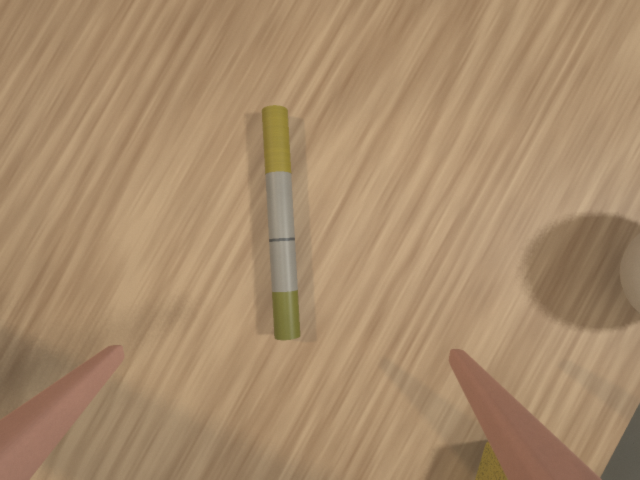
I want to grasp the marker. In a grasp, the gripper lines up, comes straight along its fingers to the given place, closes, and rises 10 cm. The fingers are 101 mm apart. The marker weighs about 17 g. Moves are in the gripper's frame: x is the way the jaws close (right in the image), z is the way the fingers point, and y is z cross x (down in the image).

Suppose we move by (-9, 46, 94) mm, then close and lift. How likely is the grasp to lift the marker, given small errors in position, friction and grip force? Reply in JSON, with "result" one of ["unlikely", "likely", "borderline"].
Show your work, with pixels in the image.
Open fingertips: (207, 316) and (370, 318)
Their height above the table: 6 mm
Way in: clear.
The fingers overlap it by 12 mm from their tips.
Width at the pads: 15 mm
Once gripped, the pads press on it about 5° from head-on.
Weight: about 17 g
Center of mass: (281, 222)
The pads can hold that.
Answer: {"result": "likely"}
